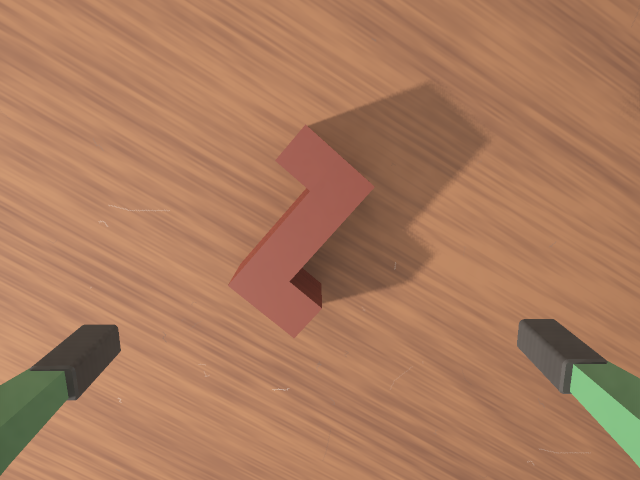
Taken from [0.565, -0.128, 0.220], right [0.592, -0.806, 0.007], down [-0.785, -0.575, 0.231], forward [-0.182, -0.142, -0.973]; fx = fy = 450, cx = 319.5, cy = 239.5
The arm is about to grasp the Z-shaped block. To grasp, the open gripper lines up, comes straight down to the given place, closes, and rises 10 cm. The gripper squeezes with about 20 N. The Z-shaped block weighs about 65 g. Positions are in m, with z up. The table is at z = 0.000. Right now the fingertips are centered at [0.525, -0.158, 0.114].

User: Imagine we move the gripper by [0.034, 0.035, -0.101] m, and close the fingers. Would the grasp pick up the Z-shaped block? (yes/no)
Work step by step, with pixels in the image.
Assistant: Open fingertips: [188, 138] and [413, 136]
Their height above the table: 0.013 m
Way in: clear.
The fingers overlap it by 0.021 m from their tips.
They meet a corner or a slope.
That's too steep for friction to hold.
Answer: no

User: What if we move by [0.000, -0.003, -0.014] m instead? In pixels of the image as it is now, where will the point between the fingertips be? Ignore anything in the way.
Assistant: [328, 320]

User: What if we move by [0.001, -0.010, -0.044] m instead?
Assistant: [342, 294]

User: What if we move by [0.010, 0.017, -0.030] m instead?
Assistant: [292, 239]

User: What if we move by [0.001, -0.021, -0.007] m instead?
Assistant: [381, 365]

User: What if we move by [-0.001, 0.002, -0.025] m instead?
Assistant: [310, 300]

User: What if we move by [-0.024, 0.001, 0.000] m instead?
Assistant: [261, 400]

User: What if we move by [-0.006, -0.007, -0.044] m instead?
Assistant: [323, 302]
